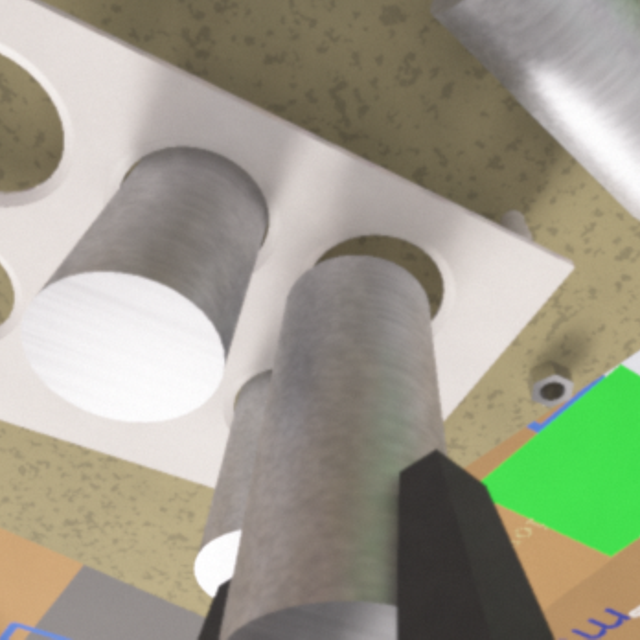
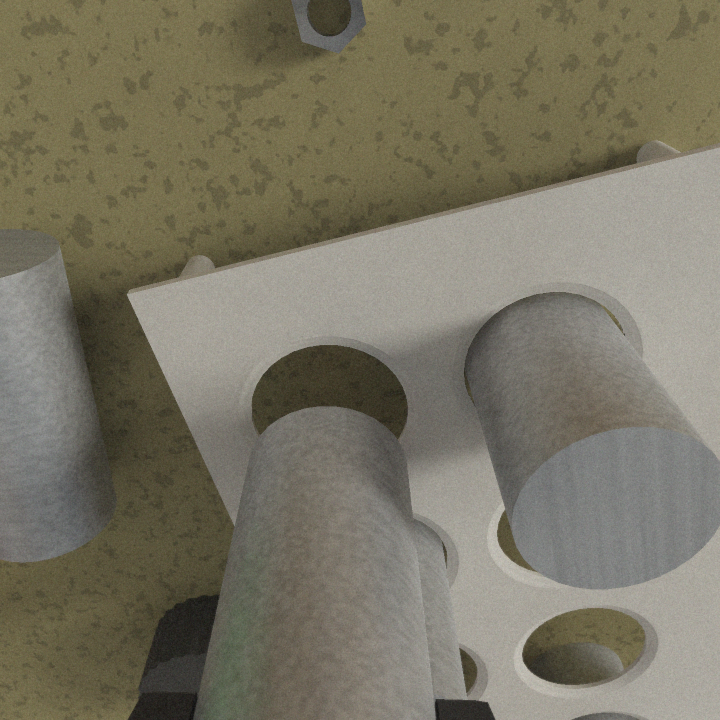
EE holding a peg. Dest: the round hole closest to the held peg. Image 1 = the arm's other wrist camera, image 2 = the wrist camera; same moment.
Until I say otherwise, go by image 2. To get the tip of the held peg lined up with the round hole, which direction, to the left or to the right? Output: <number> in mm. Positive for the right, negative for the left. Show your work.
Leading end at (328, 472), round hole at (329, 417)
Gap along the axis ≈ 9.1 mm
Pushed straight in, it lands at (329, 438)
Its miss has a component of 1.1 px to the right
Scale that way ≈ 5.96 px/mm
Offset = 1.1 / 5.96 = 0.2 mm
=> -0.2
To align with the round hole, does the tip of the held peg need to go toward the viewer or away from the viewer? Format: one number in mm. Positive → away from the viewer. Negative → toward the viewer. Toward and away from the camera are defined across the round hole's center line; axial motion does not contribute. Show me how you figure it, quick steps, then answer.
Image 2: leading end at (328, 472), round hole at (329, 417)
Image 1: leading end at (357, 315), round hole at (375, 296)
Let g be the gap along the axis, d the offset away from image 2's camera, and s the offset to the right in image 2
s ≈ 0.2 mm
In image 2 it looks 8.7 mm out along the axis: 0.57 g + 0.82 d = 8.7
In image 1 it looks 3.2 mm out along the axis: 0.61 g - 0.57 d + 0.55 s = 3.2
Solving: g = 9.1 mm, d = 4.3 mm
=> -4.3
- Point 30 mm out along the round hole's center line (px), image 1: (375, 424)
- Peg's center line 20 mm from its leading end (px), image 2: (323, 569)
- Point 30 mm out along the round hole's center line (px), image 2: (323, 550)
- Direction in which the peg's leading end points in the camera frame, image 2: [-0.01, -0.49, 0.87]
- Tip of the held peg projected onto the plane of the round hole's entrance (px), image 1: (358, 283)
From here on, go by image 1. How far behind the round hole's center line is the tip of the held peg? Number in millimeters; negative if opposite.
-2.9
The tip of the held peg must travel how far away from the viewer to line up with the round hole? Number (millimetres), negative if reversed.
2.9
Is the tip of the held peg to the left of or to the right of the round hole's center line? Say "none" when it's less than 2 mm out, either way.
Left
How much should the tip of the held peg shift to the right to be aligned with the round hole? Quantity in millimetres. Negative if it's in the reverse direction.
3.2
